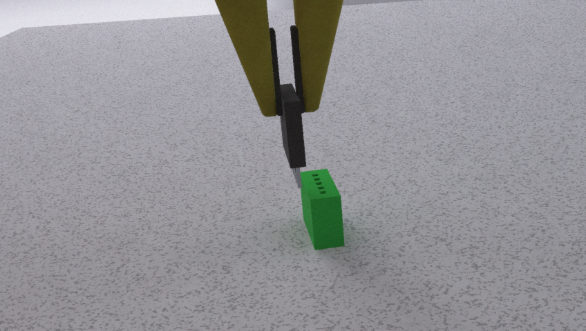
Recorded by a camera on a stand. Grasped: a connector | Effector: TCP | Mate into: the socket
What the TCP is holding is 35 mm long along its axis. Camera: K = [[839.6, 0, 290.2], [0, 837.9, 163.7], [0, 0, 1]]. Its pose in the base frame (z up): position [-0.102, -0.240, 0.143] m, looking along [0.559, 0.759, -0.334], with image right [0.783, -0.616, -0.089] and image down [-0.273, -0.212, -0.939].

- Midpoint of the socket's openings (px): (319, 183)
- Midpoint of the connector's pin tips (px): (296, 178)
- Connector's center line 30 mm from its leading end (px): (289, 105)
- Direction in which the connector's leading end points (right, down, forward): [0.09, 0.93, 0.35]
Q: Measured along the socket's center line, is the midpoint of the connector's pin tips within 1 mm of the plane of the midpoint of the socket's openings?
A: No
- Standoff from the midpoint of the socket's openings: 5.4 mm
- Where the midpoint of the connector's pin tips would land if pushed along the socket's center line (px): (297, 190)
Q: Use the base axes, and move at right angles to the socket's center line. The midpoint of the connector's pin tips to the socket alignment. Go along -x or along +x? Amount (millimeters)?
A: +x, 10.7 mm
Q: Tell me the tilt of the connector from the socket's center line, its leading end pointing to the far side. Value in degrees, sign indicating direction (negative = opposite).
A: 1
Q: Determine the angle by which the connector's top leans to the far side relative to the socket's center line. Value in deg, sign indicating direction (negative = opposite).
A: -1
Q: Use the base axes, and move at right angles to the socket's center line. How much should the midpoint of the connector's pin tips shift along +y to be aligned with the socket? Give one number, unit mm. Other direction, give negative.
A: -0.5
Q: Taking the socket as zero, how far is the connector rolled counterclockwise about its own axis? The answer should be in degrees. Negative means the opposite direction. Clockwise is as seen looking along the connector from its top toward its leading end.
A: -1
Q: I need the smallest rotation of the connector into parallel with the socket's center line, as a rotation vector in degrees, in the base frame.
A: [0, 1, 0]
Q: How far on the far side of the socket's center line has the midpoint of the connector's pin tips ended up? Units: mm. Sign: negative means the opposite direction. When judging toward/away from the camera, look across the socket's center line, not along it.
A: -6.1
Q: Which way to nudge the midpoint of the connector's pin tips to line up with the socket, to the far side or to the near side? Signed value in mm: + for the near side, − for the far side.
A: -6.1
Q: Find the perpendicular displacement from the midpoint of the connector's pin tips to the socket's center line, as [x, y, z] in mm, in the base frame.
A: [10.7, -0.5, 0.0]
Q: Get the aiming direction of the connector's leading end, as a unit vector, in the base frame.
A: [0.01, 0.01, -1.00]
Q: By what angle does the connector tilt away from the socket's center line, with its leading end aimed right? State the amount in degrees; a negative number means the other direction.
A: 0
